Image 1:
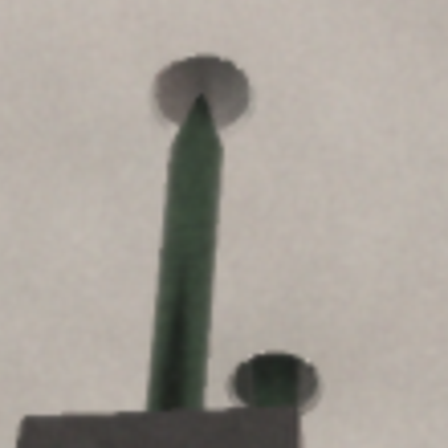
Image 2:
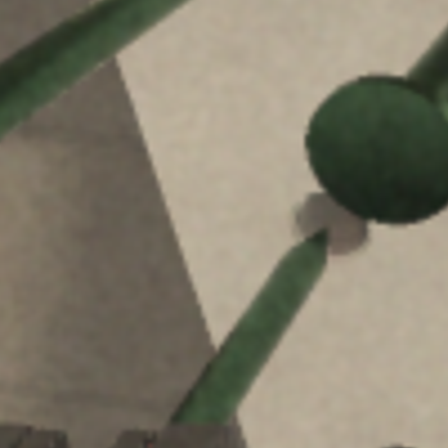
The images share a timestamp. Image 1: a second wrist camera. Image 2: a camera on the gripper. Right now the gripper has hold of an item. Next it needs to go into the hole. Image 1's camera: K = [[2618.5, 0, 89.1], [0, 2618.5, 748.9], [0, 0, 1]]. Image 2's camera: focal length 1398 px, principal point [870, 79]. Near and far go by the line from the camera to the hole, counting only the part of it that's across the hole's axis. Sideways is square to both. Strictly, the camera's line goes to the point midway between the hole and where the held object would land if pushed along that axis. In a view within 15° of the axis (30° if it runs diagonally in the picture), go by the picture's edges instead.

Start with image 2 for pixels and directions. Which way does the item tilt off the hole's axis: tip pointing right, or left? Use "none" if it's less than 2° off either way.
left
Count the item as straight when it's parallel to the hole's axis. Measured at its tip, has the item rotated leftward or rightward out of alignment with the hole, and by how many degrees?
Leftward, 2.6°
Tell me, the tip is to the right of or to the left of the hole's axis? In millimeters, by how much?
0.1 mm left
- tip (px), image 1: [201, 97]
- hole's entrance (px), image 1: [202, 98]
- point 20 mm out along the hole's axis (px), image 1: [193, 315]
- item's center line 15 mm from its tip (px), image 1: [187, 263]
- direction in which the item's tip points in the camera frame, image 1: [0.08, -0.81, 0.58]
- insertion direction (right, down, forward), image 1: [0.05, -0.79, 0.61]
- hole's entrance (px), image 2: [330, 227]
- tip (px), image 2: [326, 229]
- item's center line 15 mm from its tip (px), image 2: [255, 337]
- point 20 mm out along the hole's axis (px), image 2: [220, 370]
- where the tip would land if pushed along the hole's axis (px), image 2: [327, 228]
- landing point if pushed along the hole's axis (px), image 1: [201, 95]
